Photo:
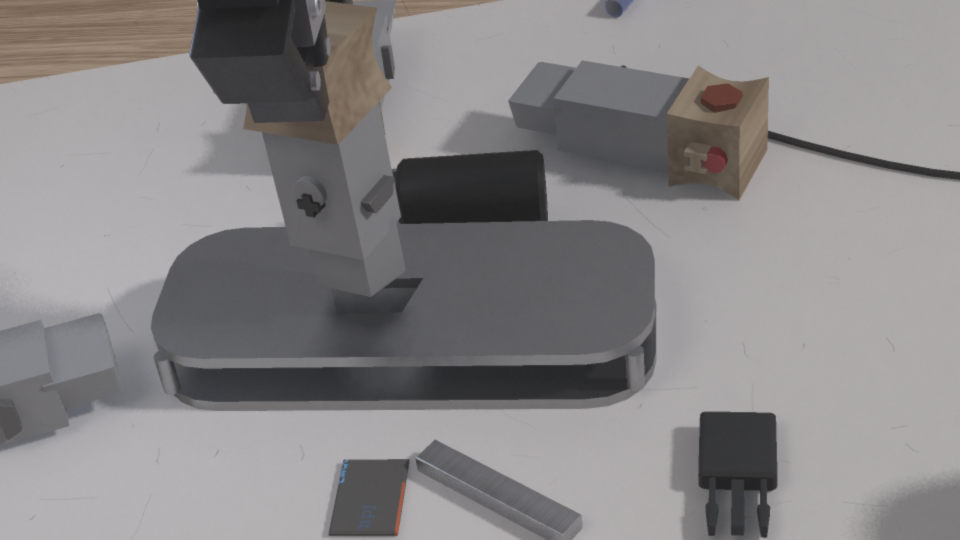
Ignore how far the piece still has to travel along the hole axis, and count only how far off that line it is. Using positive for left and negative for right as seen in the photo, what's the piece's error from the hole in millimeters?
+3.7 mm
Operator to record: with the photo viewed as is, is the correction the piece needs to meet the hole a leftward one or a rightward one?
Rightward
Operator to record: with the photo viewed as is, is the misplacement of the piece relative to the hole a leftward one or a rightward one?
Leftward
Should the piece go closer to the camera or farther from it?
Closer
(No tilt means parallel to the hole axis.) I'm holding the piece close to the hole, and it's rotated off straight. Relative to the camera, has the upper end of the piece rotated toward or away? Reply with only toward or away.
away
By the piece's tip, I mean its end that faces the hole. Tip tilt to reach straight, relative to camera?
3° away from the camera.
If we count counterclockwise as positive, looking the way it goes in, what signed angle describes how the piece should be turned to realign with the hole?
21°
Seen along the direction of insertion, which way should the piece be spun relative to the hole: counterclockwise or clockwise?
It should be spun counterclockwise.
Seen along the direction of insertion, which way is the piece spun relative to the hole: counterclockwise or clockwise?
It's spun clockwise.
